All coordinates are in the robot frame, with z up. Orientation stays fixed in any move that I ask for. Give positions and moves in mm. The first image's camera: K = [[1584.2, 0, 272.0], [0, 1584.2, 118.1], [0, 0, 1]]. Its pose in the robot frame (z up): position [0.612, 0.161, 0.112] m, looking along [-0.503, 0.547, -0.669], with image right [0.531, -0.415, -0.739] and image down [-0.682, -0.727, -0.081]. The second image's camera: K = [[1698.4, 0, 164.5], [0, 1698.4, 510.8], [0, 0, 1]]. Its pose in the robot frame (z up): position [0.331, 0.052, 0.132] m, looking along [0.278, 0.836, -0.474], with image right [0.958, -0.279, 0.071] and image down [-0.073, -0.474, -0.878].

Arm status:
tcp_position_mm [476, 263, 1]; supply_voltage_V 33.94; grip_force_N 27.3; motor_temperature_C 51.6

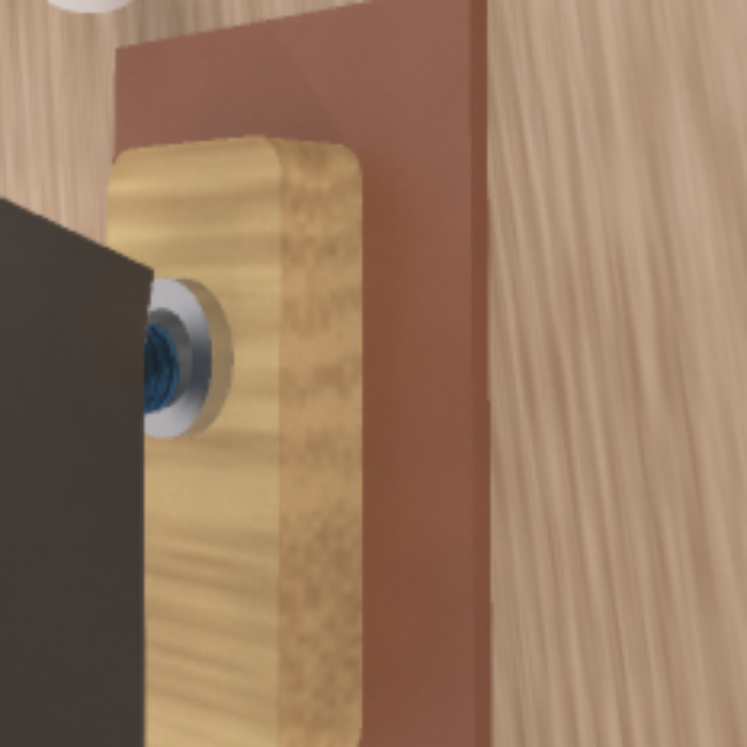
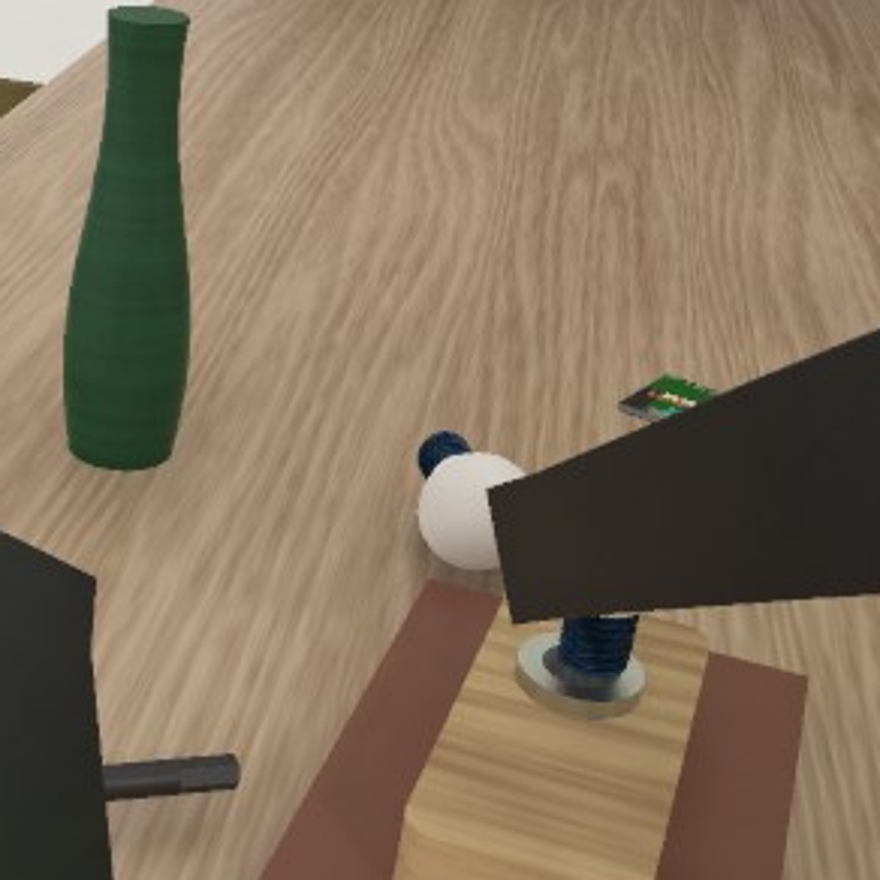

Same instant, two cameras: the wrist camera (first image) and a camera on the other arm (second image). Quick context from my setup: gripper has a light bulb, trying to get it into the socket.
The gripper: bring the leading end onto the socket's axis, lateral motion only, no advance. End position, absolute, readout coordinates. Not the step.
[476, 265, 1]
